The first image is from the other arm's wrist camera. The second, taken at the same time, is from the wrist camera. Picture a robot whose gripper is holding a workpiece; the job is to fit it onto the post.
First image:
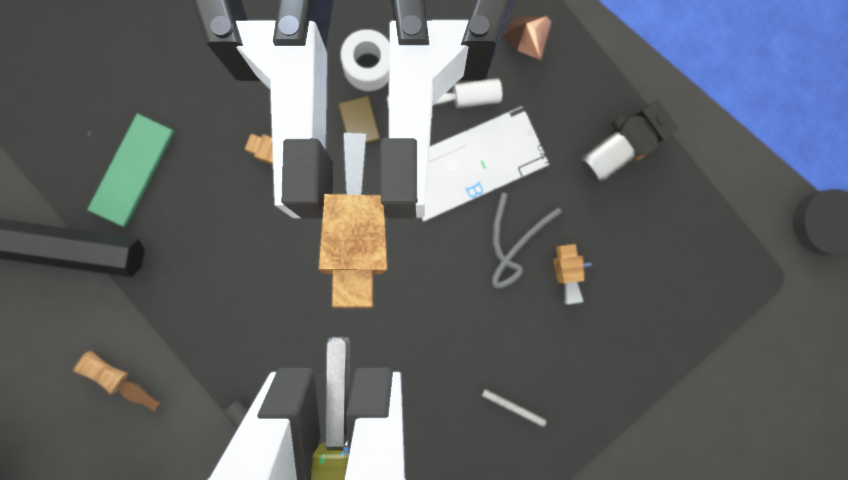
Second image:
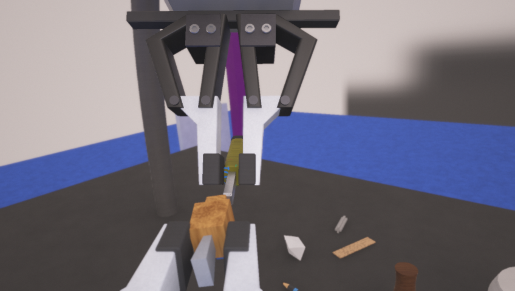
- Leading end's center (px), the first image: [352, 307]
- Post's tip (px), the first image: [338, 338]
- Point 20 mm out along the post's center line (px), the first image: [340, 249]
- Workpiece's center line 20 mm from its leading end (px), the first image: [353, 219]
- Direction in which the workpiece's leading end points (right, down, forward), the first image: [0.00, 0.99, -0.13]
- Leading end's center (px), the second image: [218, 206]
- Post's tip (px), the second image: [227, 200]
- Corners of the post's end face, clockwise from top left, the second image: [223, 194], [231, 194], [231, 205], [224, 205]
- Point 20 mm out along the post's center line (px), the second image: [222, 227]
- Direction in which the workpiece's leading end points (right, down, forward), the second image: [0.02, -0.37, 0.93]
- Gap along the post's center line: 7 mm
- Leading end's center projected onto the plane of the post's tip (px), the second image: [220, 198]
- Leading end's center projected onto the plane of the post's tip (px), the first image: [351, 338]
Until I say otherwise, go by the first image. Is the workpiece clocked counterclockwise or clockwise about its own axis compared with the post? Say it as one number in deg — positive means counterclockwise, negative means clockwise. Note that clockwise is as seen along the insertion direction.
9
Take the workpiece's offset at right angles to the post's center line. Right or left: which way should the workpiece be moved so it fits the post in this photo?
left
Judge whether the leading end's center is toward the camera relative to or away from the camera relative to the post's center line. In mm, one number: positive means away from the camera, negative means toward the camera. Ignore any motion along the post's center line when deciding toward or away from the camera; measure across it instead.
-2
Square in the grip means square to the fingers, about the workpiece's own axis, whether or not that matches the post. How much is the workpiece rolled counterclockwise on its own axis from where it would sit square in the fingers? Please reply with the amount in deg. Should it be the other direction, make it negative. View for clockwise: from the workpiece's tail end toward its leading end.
8
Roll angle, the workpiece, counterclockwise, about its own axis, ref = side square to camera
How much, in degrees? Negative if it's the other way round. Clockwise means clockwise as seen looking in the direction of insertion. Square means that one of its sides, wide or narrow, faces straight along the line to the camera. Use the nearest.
1
